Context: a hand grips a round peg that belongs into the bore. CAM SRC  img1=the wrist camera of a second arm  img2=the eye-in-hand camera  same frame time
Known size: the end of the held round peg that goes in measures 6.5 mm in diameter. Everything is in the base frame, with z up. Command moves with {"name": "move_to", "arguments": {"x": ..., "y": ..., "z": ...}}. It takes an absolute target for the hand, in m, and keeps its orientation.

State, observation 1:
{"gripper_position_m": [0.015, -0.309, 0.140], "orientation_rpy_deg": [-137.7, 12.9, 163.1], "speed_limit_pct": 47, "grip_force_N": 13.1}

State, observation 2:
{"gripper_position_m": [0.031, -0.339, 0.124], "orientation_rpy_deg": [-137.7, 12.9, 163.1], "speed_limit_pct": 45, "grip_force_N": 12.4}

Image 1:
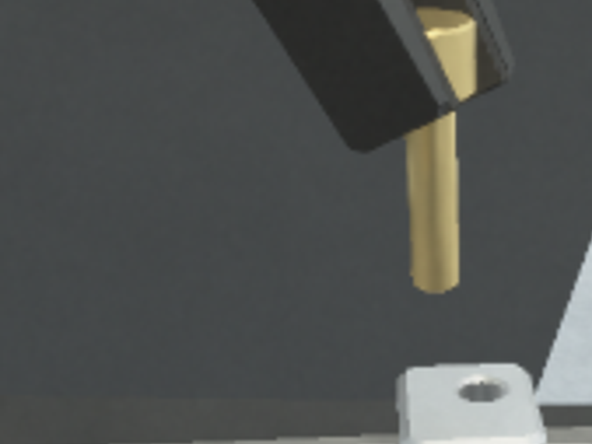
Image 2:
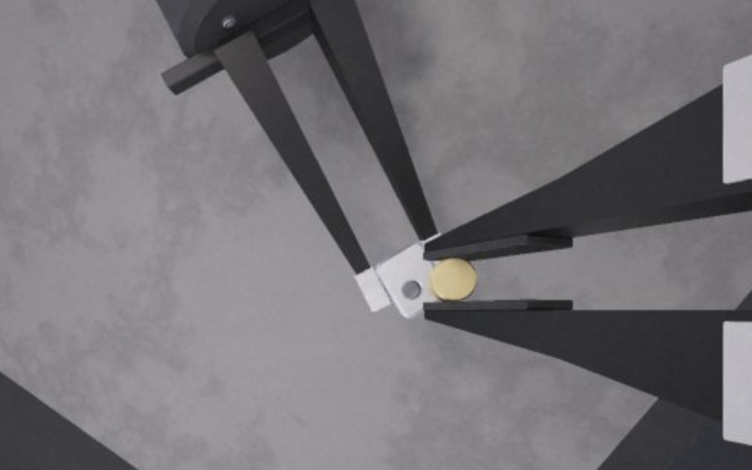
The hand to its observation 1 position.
{"name": "move_to", "arguments": {"x": 0.015, "y": -0.309, "z": 0.140}}
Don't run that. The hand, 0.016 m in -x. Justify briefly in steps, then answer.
Now at [0.031, -0.339, 0.124]
Move by [-0.016, 0.000, 0.000]
x: 0.031 - 0.016 = 0.015
y: -0.339 + 0.000 = -0.339
z: 0.124 + 0.000 = 0.124
So: {"name": "move_to", "arguments": {"x": 0.015, "y": -0.339, "z": 0.124}}
